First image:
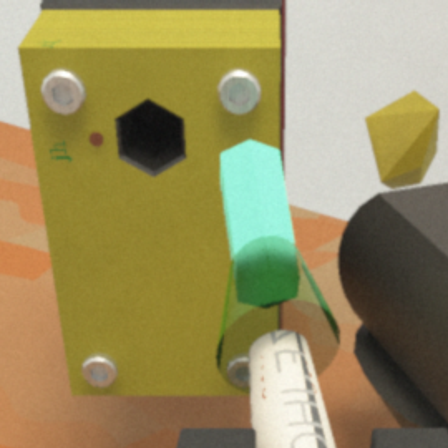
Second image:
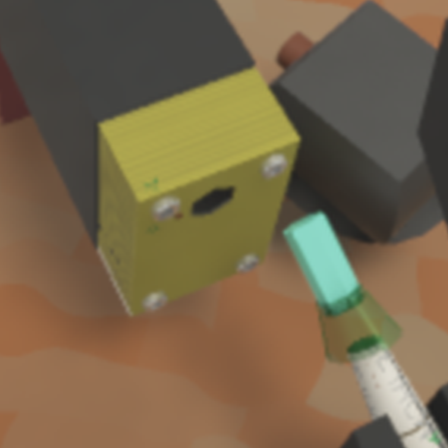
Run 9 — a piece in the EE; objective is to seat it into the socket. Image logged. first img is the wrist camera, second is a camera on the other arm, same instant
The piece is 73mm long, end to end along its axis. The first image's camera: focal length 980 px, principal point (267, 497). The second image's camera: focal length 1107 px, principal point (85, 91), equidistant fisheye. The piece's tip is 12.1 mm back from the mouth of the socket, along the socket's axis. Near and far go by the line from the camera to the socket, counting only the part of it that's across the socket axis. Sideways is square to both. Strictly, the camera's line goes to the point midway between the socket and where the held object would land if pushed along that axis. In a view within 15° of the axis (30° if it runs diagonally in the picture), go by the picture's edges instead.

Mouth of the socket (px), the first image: (151, 138)
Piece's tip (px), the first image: (248, 162)
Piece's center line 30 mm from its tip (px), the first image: (280, 365)
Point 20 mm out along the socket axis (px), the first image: (136, 197)
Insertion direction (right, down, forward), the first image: [0.00, -0.65, 0.76]
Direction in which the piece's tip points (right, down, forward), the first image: [-0.13, -0.93, 0.36]
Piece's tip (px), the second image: (302, 222)
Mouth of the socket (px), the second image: (212, 201)
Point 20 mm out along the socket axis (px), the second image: (257, 284)
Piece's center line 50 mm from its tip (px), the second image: (407, 433)
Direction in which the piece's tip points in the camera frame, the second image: [-0.46, -0.89, 0.04]
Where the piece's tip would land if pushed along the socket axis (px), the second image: (274, 174)
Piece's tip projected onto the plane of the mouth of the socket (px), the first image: (250, 128)
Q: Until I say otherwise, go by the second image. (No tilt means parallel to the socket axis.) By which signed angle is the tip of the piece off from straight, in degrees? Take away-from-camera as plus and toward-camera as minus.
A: -30°
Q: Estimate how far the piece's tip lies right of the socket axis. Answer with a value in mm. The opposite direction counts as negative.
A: 13.5
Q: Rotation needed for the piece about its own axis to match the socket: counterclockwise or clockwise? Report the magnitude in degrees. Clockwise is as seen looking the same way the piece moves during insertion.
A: Counterclockwise, 1°
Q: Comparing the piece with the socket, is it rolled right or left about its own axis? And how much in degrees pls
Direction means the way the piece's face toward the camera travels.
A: Right, 1°
